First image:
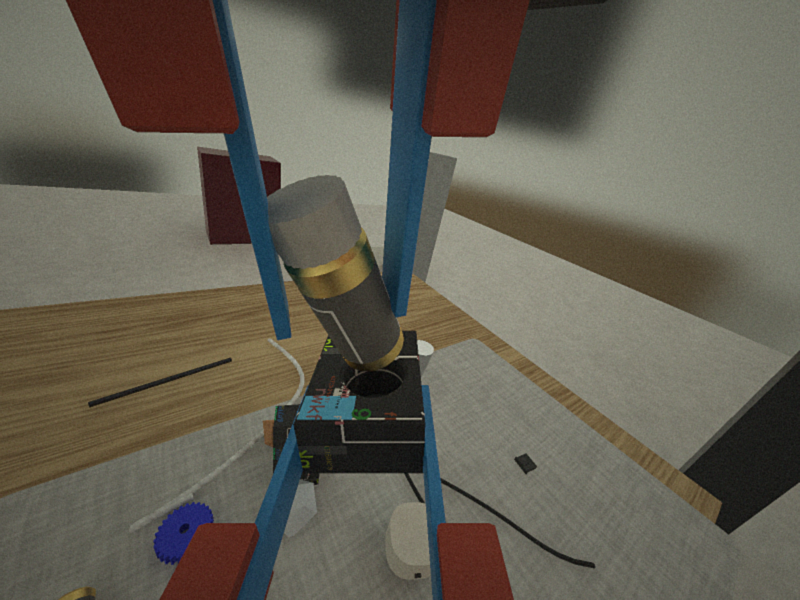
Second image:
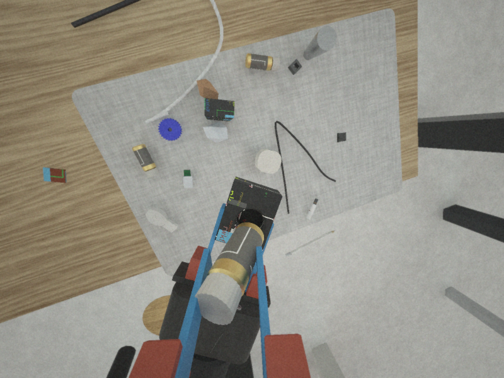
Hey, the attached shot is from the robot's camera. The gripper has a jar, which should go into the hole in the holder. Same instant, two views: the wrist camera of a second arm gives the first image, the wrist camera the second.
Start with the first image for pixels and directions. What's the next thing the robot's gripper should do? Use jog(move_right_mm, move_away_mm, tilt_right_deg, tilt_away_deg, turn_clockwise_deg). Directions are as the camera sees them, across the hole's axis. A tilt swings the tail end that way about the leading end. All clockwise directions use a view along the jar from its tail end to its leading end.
jog(-0.5, 2.4, 15, 18, 0)
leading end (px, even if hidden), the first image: (374, 346)
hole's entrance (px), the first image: (374, 371)
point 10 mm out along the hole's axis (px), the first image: (373, 350)
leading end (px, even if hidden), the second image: (250, 233)
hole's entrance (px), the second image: (250, 223)
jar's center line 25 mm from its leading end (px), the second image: (238, 257)
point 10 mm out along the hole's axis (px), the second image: (250, 228)
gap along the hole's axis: 13.3 mm
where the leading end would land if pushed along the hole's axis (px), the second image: (250, 226)
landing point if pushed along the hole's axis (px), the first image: (375, 375)
